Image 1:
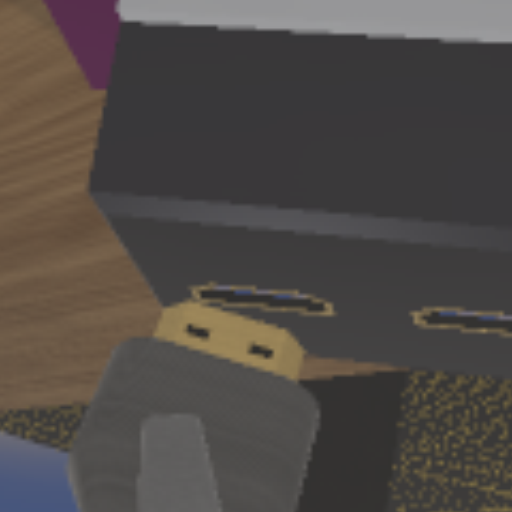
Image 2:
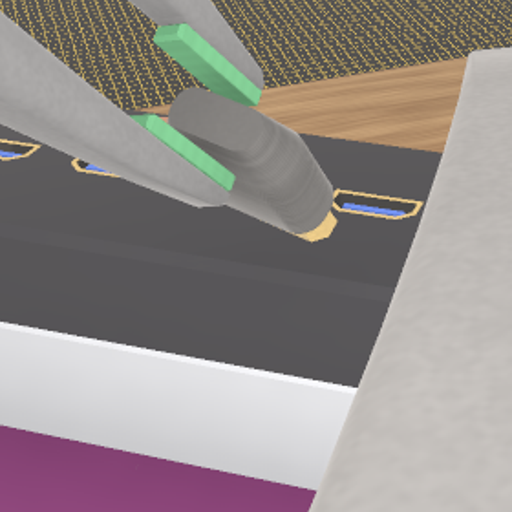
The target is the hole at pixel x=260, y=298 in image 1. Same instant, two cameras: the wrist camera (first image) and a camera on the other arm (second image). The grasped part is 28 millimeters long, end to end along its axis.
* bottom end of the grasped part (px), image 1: (234,331)
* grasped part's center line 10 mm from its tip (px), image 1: (210,398)
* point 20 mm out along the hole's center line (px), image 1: (232,467)
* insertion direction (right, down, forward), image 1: [0.18, -0.96, 0.23]
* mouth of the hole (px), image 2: (373,205)
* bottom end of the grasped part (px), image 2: (291,218)
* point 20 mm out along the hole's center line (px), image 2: (365,98)
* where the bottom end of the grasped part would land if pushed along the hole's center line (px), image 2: (299,282)
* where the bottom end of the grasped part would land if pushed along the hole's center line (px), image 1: (253,218)
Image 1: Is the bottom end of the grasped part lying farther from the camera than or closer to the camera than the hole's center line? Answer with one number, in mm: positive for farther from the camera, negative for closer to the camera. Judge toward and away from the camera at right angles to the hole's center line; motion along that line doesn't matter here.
-25.7
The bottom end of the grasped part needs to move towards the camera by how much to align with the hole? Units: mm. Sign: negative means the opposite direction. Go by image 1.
-25.7
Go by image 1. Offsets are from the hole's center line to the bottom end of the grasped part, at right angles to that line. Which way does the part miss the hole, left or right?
left
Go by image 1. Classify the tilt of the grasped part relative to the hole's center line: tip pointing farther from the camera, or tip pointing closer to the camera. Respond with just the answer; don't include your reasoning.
farther
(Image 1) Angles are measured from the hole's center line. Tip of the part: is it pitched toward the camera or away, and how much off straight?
Away, 34°
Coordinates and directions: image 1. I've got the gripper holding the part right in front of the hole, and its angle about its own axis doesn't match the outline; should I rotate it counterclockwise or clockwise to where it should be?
Rotate it 14° counterclockwise.
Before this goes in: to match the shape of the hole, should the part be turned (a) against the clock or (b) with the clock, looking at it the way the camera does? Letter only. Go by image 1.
a
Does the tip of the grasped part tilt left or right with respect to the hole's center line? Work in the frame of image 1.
right
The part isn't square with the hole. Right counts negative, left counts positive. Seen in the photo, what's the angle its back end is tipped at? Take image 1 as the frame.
6°
